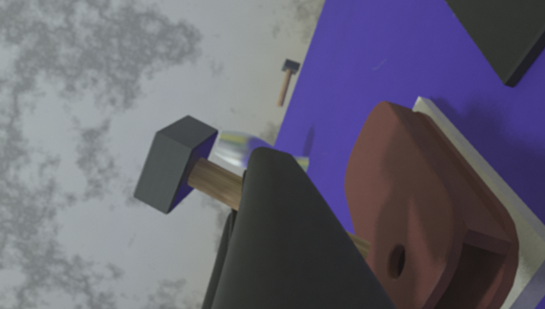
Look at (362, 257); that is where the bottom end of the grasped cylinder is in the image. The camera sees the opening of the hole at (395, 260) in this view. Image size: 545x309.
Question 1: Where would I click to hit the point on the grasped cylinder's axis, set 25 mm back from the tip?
(258, 203)

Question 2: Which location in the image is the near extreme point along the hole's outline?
(403, 263)

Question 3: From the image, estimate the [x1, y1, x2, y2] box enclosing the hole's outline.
[387, 243, 404, 278]

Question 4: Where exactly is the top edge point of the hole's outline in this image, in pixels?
(399, 243)

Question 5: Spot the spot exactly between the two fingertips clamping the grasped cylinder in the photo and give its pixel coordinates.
(258, 191)

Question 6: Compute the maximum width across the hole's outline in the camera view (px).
36

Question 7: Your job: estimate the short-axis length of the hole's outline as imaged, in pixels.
16

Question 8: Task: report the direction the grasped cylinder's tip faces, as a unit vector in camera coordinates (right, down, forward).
[0.89, 0.43, -0.15]

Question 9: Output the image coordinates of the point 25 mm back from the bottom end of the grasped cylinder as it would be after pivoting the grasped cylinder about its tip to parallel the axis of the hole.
(252, 223)

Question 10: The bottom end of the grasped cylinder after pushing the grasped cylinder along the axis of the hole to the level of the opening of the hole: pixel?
(397, 268)

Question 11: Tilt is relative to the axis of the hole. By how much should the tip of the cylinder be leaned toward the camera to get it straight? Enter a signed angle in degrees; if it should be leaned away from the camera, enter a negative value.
-10°

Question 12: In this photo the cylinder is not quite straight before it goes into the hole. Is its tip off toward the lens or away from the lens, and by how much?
Toward the lens, 10°

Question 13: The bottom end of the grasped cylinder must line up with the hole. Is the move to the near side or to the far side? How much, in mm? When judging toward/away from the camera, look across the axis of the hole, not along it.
1.3 mm to the far side

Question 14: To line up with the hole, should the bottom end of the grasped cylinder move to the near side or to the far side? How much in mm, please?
1.3 mm to the far side

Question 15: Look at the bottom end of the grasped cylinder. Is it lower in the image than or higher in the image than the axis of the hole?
lower

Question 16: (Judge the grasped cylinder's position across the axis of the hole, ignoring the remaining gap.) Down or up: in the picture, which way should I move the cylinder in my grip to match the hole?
up

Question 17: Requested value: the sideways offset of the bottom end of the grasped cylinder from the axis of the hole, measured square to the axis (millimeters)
1.8
